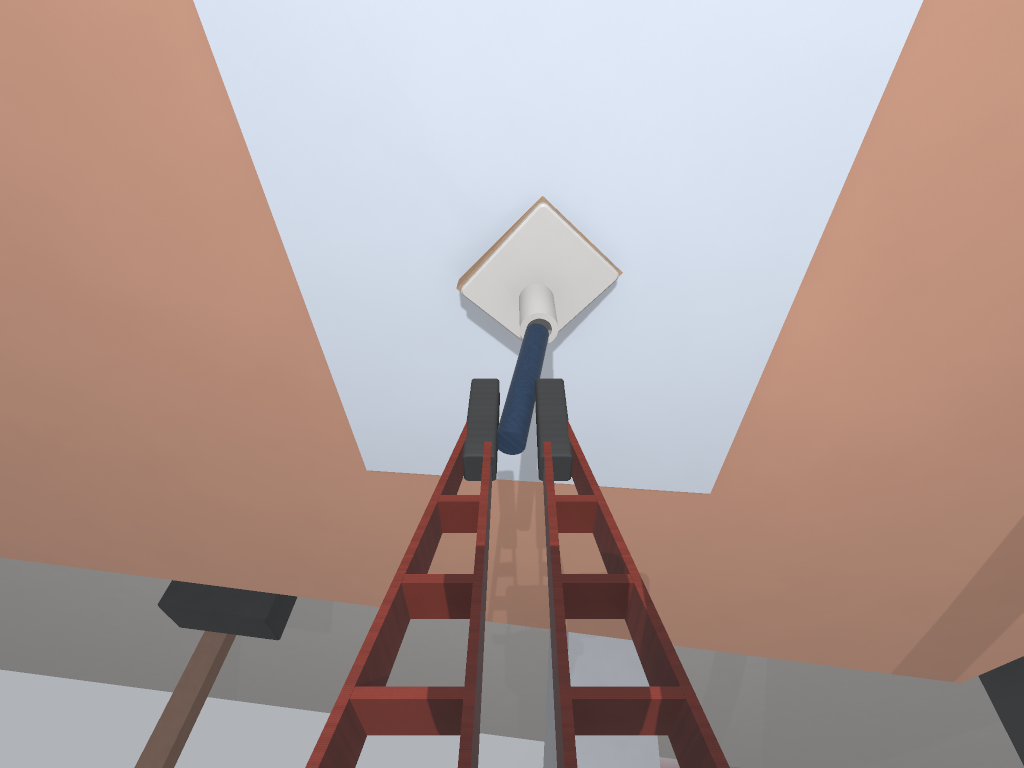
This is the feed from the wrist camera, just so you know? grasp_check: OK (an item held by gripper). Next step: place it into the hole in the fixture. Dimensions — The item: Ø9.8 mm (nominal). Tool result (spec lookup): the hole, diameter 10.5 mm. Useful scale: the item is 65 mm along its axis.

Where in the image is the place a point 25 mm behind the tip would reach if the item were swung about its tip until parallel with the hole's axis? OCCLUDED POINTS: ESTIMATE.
[540, 369]
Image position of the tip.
[537, 334]
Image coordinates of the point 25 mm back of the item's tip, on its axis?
[528, 369]
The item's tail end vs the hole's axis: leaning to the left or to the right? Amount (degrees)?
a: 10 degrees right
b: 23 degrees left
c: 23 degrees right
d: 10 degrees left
d
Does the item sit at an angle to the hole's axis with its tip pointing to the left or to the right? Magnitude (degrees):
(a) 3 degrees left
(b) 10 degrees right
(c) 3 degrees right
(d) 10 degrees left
b
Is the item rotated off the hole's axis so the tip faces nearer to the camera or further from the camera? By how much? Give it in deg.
1 degree further
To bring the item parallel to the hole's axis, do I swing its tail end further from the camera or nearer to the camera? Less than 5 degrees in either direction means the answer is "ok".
ok
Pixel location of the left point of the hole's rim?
[526, 331]
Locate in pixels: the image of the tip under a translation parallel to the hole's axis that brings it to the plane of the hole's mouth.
[536, 331]
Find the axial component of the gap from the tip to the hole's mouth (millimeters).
1.8
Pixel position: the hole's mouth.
[539, 329]
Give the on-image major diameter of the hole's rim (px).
26
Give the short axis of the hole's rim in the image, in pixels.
22
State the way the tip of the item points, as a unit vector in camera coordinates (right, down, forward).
[0.16, -0.59, 0.79]
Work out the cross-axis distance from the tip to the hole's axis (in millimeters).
1.2
